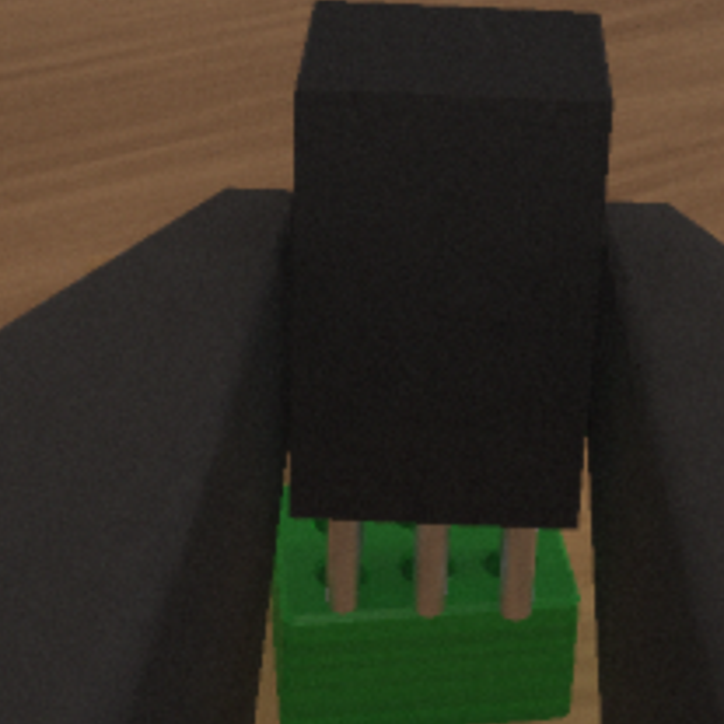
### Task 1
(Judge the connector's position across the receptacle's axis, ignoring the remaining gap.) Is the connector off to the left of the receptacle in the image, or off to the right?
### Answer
It's off to the right.

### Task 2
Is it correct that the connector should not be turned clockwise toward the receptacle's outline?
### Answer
Yes

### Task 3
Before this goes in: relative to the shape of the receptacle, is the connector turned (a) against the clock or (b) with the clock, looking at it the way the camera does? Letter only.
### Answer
b

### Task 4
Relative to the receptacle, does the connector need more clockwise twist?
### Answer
No.

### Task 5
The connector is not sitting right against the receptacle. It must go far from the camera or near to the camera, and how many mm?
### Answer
Far from the camera, by 3.5 mm.

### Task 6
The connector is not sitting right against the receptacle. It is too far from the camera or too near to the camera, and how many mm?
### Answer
Too near to the camera, by 3.5 mm.

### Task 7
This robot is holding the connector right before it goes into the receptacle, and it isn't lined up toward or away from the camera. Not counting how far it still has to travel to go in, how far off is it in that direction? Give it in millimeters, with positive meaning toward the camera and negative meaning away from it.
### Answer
+3.5 mm
